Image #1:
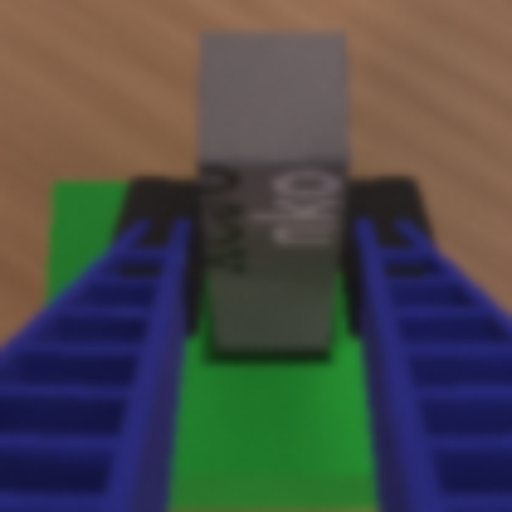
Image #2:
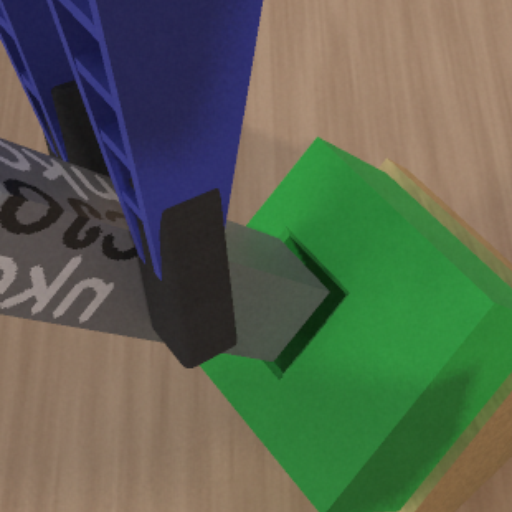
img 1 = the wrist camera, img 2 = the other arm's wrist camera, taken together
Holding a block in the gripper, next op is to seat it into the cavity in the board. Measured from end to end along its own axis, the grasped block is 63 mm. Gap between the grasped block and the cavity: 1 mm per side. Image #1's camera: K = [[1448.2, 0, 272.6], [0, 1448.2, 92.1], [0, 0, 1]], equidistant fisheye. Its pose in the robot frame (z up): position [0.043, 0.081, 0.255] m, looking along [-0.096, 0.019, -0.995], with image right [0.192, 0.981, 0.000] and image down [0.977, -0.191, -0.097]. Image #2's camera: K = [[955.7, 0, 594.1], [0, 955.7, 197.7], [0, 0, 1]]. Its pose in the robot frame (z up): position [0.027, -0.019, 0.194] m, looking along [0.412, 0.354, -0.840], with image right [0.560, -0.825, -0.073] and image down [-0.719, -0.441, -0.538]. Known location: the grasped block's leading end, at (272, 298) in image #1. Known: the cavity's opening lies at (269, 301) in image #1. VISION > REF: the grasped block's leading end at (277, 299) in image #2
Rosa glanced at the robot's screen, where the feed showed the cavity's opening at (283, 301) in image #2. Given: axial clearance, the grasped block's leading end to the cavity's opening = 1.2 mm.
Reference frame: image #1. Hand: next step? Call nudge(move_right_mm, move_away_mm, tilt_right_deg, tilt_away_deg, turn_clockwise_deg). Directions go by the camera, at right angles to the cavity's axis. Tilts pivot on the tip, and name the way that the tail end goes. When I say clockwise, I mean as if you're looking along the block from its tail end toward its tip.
nudge(-0.4, 0.0, 0, 0, 0)
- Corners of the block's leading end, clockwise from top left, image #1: (219, 247), (326, 247), (328, 350), (217, 350)
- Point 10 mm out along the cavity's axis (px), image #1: (269, 276)
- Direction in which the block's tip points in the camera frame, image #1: [0.00, 0.46, 0.89]
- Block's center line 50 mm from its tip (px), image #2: (34, 233)
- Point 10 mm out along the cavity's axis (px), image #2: (245, 292)
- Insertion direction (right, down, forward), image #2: [0.34, 0.26, 0.90]
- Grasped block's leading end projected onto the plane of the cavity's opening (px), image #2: (281, 300)
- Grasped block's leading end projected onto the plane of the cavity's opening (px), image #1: (272, 301)
